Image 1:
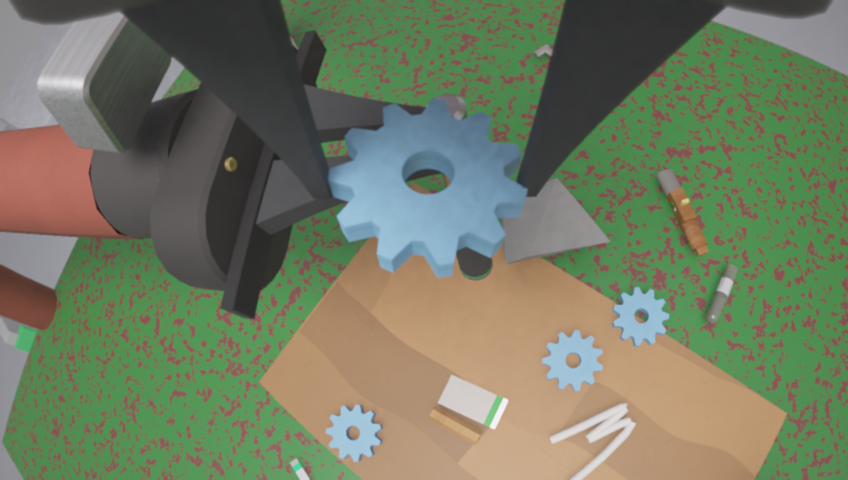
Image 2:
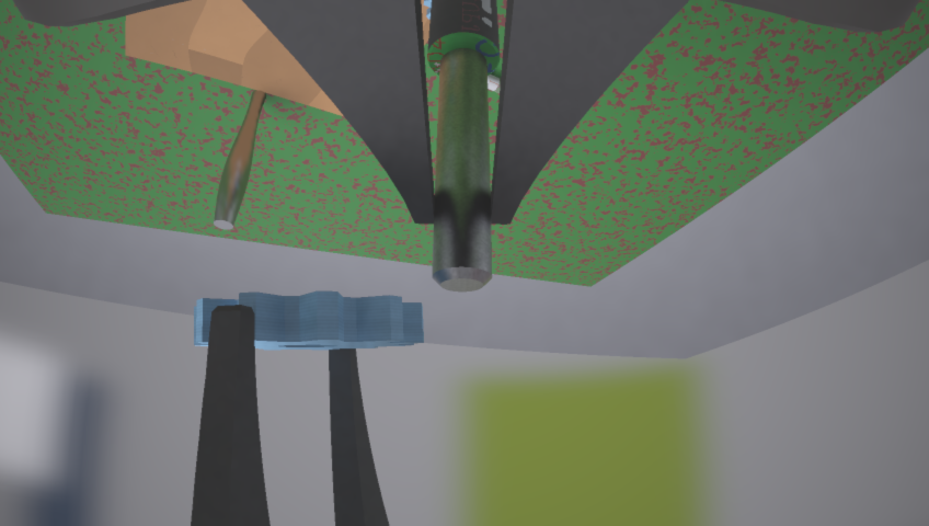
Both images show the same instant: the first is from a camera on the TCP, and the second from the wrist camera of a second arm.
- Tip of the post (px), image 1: [445, 105]
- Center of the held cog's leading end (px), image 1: [427, 189]
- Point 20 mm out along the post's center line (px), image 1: [435, 59]
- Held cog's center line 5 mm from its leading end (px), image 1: [428, 178]
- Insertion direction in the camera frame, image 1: [0.17, 0.38, 0.91]
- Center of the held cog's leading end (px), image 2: [307, 308]
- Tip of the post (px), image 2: [462, 285]
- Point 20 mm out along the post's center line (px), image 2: [461, 380]
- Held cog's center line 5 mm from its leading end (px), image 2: [307, 331]
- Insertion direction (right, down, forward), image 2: [0.00, -0.94, 0.35]
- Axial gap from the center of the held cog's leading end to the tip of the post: 5.8 mm
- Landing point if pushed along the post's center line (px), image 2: [310, 282]
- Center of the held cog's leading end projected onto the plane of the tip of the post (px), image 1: [431, 199]
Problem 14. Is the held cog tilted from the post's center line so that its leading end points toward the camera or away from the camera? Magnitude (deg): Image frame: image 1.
Toward, 1°
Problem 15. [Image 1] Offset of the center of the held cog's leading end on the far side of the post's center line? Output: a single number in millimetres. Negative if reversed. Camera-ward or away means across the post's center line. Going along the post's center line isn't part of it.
-31.0
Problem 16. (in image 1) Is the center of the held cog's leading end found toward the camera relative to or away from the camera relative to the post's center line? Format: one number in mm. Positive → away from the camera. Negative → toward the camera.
-31.0
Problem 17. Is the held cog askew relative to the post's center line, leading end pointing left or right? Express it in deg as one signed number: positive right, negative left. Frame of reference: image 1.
-10
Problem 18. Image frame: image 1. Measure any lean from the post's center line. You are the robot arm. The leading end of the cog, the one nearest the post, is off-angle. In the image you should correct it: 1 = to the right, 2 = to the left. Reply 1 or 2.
1
